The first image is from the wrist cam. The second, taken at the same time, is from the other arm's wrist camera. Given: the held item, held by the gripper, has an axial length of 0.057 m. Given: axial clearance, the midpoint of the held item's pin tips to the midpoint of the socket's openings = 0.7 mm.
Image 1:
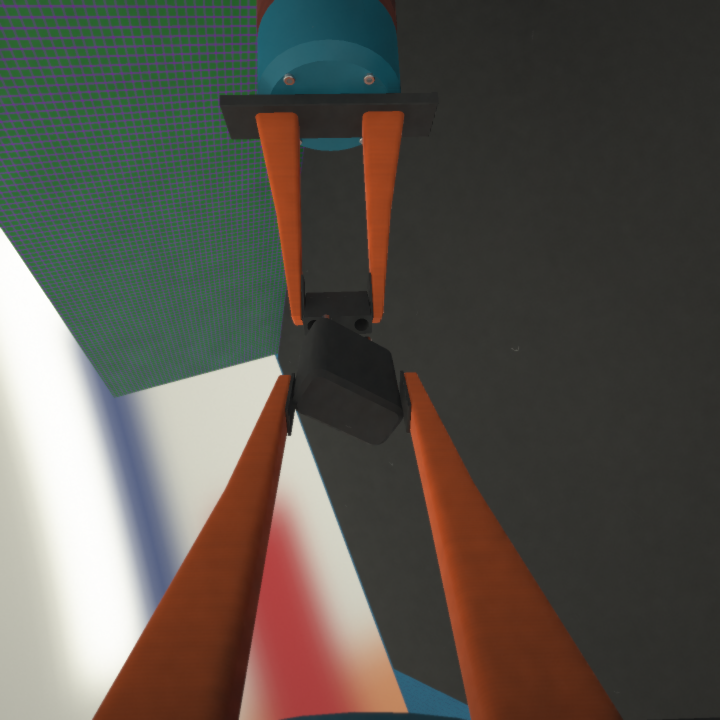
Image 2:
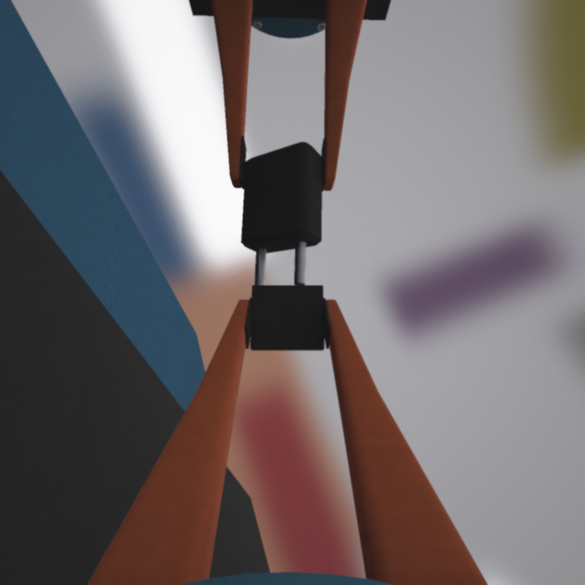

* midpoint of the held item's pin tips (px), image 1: (346, 330)
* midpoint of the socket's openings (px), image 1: (338, 325)
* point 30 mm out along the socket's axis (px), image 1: (340, 366)
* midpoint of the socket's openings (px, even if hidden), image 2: (287, 287)
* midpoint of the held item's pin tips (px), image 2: (278, 287)
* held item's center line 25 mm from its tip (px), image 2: (280, 227)
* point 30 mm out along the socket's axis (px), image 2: (287, 217)
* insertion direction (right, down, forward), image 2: [0.00, 0.96, -0.26]
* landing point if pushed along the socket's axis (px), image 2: (278, 289)
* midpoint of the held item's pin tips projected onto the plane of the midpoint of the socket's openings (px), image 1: (346, 329)

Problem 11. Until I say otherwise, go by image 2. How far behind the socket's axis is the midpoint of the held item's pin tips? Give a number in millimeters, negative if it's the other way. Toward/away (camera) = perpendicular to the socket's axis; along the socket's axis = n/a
1.8

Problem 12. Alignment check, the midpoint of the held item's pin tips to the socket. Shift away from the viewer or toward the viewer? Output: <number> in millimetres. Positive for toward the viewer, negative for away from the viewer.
1.8

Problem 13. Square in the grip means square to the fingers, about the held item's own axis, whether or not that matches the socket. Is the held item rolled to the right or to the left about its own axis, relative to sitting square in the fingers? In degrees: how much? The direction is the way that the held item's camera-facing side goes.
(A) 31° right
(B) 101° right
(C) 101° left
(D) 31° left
D

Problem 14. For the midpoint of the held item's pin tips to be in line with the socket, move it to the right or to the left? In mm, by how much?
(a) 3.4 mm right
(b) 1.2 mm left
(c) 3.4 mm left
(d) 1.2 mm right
a

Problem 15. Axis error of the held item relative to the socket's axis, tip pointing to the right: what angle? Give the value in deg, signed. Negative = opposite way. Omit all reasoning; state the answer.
-2

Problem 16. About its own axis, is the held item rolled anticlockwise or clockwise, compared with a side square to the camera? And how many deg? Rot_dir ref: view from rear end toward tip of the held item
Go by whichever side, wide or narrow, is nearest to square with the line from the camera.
clockwise, 33°

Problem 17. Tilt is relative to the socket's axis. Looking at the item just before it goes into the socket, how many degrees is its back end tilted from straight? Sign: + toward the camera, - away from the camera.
+3°

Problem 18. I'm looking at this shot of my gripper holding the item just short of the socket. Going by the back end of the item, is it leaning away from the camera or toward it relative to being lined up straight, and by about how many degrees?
Toward the camera, 3°

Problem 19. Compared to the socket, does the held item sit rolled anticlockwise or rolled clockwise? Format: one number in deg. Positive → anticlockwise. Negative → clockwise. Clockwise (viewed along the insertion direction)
-31

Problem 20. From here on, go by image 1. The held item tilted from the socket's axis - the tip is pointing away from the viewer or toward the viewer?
away

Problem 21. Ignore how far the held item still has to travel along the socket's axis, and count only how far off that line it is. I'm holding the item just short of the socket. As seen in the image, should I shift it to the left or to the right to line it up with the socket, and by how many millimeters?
To the left, 3.4 mm

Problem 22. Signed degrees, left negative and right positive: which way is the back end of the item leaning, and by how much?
-2°

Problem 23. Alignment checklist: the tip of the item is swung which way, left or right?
right
